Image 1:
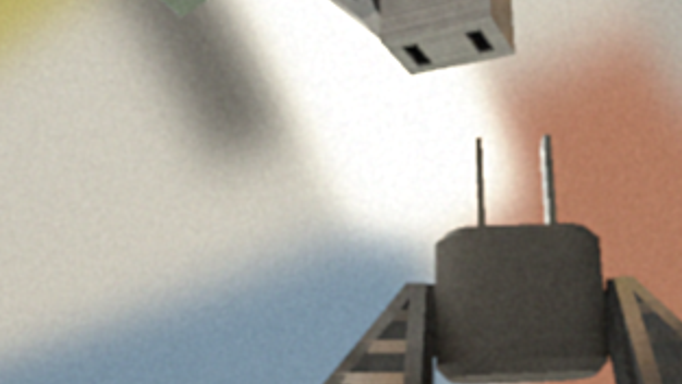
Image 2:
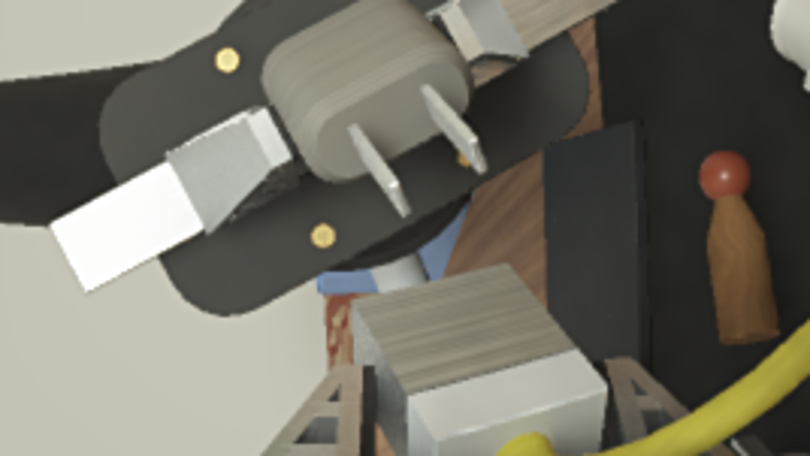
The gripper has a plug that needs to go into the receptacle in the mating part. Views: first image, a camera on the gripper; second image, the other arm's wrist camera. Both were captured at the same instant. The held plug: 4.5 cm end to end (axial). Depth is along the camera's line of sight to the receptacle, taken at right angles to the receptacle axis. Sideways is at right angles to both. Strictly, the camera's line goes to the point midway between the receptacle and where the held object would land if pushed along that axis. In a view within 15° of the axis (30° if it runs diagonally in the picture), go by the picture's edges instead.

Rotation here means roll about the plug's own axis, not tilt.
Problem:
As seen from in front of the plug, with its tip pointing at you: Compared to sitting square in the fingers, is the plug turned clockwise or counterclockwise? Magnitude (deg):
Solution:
0°
